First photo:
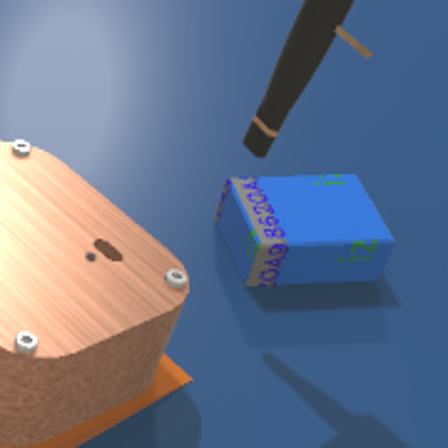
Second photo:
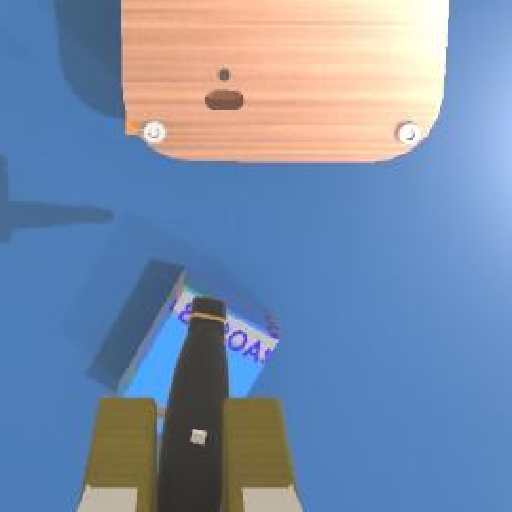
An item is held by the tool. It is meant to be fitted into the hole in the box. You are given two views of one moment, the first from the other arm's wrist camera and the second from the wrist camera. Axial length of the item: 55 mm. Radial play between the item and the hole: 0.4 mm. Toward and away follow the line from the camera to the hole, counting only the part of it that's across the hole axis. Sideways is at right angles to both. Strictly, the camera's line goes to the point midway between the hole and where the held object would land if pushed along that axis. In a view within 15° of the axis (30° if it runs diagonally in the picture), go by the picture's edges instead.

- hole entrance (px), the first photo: [108, 250]
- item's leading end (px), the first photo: [253, 149]
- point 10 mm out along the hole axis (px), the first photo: [122, 209]
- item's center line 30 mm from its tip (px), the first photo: [321, 15]
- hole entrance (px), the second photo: [224, 100]
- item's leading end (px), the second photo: [208, 305]
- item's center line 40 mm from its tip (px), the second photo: [192, 470]
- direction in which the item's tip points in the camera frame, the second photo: [0.07, -0.27, 0.96]
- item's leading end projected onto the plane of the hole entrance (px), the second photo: [209, 264]
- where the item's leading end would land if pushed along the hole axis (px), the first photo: [227, 214]

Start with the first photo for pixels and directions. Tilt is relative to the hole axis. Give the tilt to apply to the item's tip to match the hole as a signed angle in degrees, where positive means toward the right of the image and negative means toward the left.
+4°

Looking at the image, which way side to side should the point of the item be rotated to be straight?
Right

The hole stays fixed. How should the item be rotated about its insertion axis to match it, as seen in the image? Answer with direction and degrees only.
counterclockwise 11 degrees

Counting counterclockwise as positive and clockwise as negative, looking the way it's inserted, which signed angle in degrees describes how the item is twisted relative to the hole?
-11°

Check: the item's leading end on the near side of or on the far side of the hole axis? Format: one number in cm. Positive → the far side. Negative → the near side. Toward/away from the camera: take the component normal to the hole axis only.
2.47

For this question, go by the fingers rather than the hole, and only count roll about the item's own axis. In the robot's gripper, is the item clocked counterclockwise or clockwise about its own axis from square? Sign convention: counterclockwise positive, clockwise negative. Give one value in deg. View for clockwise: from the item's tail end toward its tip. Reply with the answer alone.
-11

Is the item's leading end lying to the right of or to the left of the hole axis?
right

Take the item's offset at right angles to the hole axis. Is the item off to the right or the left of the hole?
It's off to the right.

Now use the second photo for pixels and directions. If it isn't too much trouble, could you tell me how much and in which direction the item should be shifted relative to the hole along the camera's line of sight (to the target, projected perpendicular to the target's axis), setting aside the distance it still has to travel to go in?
30.7 mm toward the camera
